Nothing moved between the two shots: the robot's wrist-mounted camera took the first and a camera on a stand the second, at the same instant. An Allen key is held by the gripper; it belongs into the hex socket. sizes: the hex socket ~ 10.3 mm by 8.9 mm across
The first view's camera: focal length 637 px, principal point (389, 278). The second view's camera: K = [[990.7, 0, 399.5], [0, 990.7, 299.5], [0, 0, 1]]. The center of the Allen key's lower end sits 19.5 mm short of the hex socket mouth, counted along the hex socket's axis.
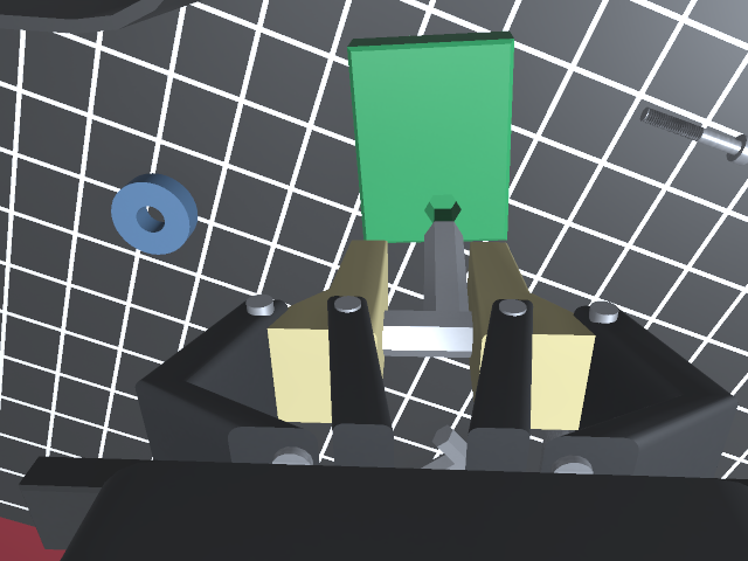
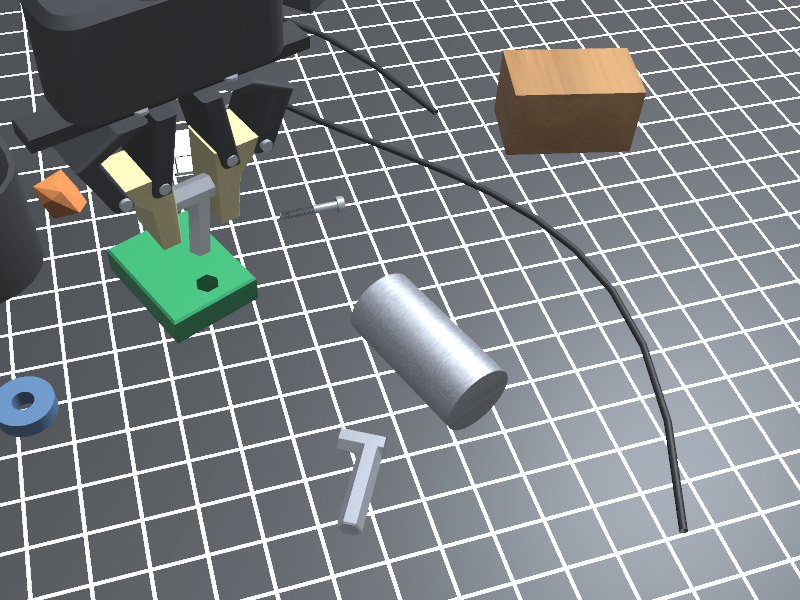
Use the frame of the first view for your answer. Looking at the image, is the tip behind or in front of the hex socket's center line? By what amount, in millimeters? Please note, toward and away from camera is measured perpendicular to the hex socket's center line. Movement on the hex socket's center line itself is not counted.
in front, 2.0 mm
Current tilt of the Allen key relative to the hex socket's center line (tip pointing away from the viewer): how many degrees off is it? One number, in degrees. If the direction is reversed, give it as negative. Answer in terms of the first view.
-8
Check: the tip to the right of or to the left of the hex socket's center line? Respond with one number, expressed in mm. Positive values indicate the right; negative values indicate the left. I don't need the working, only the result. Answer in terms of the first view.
0.1
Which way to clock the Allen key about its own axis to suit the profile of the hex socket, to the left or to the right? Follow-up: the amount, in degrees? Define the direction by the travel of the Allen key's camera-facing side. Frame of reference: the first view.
left, 3°
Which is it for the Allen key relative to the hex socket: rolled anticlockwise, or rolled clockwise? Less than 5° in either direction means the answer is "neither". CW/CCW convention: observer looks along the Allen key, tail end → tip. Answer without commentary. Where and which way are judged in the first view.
neither
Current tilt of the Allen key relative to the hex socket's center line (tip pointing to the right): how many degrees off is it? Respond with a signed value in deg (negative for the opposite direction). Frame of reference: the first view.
-1
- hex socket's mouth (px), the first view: (442, 210)
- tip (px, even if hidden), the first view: (443, 234)
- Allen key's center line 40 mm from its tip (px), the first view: (447, 346)
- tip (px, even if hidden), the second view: (200, 248)
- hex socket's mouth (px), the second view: (207, 283)
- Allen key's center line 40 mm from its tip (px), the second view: (198, 182)
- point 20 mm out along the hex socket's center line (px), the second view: (202, 250)
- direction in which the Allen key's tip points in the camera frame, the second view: [-0.15, 0.57, 0.81]
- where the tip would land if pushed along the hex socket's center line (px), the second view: (204, 280)
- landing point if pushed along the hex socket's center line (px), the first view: (443, 203)
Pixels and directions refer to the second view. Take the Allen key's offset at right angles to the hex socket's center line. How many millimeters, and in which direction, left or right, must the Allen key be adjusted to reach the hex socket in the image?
0.8 mm, right
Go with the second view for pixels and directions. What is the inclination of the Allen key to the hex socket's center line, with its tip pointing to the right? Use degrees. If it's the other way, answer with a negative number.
-4
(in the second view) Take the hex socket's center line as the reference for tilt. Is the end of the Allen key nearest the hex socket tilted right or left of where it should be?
left
